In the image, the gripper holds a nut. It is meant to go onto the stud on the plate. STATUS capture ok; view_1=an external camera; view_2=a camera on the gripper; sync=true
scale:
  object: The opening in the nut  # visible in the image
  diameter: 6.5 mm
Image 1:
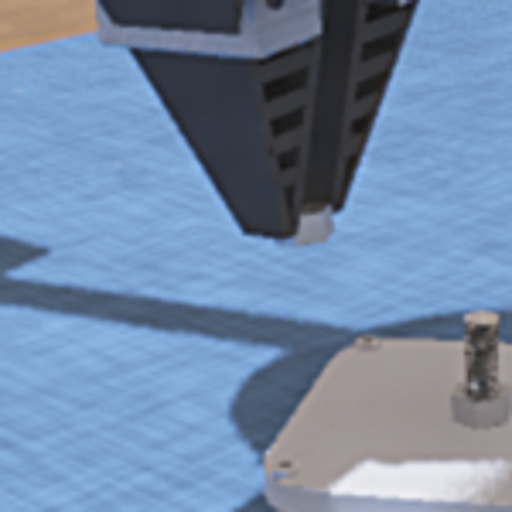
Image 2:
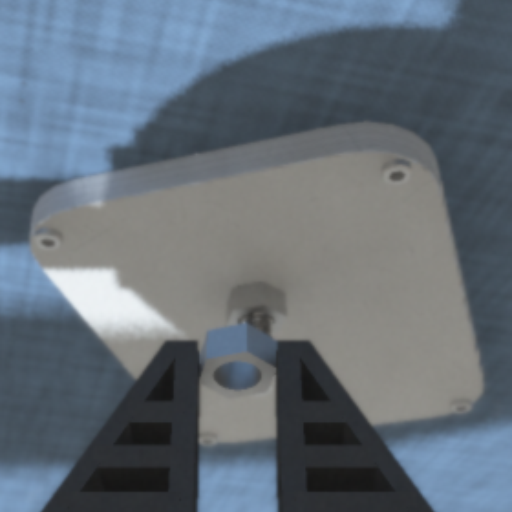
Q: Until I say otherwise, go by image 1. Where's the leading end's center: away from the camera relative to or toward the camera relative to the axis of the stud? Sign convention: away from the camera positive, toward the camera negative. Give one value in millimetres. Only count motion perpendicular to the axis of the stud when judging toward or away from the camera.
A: 13.9

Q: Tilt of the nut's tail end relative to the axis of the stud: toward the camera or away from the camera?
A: Away

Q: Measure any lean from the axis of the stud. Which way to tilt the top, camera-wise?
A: Toward the camera.

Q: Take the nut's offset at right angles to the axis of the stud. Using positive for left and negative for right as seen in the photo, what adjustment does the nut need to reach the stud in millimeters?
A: -29.7 mm

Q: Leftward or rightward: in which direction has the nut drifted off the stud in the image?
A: Leftward
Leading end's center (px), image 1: [305, 239]
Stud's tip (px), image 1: [481, 317]
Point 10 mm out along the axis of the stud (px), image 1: [480, 260]
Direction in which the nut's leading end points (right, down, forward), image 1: [0.17, 0.91, 0.39]
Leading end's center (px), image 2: [237, 346]
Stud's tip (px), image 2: [256, 389]
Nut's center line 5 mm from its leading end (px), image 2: [237, 375]
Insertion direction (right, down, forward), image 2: [0.00, -0.88, 0.48]
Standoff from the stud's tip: 10.3 mm
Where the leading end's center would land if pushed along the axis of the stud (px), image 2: [237, 283]
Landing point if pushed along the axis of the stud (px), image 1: [308, 295]

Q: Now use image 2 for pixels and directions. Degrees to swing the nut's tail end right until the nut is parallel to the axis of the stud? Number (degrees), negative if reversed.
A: 0
